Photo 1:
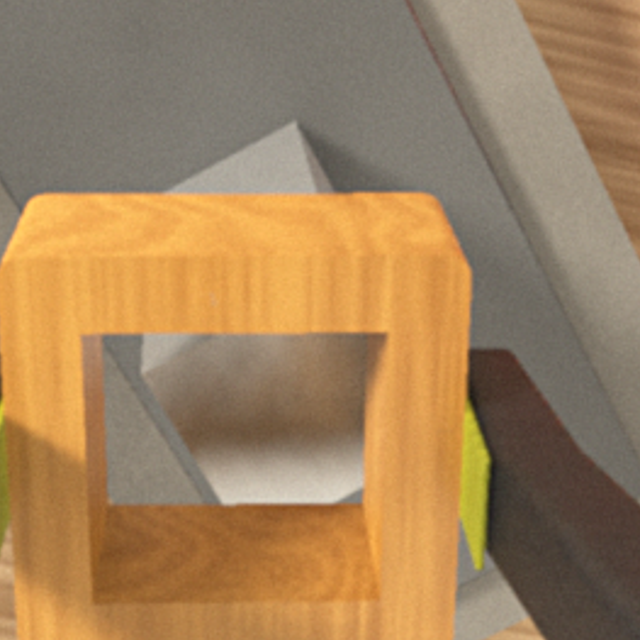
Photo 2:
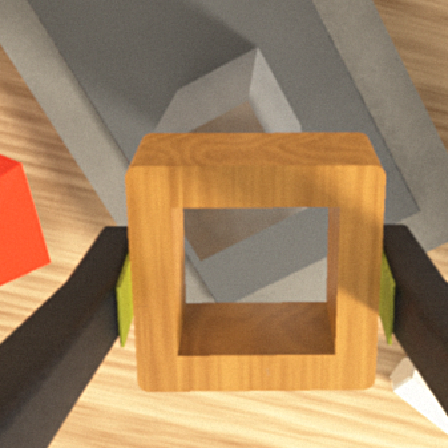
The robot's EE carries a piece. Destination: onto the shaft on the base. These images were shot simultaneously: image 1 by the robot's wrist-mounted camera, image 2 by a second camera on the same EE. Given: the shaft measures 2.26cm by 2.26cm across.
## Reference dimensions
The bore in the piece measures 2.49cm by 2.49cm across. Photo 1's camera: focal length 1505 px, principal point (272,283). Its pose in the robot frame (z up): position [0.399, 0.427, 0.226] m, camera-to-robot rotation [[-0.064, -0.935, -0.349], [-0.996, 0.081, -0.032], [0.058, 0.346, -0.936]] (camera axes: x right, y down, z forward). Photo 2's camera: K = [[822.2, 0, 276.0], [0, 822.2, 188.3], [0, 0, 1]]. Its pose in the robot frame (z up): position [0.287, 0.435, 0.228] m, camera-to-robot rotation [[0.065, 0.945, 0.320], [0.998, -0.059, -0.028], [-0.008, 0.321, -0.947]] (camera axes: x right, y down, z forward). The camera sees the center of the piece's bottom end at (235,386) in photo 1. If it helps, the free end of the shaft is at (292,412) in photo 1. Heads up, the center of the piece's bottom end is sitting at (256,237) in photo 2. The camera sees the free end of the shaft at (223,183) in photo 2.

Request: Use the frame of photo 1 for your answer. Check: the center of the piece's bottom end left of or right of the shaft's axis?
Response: Left

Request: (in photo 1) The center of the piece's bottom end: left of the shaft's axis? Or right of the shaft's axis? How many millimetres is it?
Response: Left, 5 mm
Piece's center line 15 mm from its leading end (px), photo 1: (235,456)
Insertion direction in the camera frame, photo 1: [-0.06, -0.35, 0.94]
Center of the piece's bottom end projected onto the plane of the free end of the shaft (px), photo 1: (232,350)
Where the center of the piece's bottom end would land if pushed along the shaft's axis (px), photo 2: (257,219)
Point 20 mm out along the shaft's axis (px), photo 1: (308,507)
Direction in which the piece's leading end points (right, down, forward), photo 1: [-0.03, -0.33, 0.94]
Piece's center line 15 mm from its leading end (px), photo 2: (256,275)

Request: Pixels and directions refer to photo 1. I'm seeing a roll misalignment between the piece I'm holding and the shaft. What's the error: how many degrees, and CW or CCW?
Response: 28.7° CW

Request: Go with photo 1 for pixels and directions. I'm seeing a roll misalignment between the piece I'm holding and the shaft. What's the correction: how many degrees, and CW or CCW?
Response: 28.7° CCW
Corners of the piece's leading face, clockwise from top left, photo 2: (140,132), (369,131), (361,333), (151,335)
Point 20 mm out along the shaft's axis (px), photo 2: (214,223)

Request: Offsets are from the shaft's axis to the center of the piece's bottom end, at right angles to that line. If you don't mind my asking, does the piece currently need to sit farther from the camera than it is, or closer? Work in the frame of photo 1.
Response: farther

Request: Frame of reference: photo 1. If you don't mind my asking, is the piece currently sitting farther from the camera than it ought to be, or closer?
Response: closer
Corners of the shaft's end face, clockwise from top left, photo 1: (141,374), (339,269), (439,448), (248,545)
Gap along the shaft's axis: 9 mm
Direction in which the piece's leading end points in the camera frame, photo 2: [-0.03, -0.33, 0.94]

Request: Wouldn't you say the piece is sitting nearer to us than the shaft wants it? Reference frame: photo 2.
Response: No

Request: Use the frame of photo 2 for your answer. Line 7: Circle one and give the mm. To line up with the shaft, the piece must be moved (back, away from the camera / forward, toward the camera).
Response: Forward, toward the camera, 6 mm
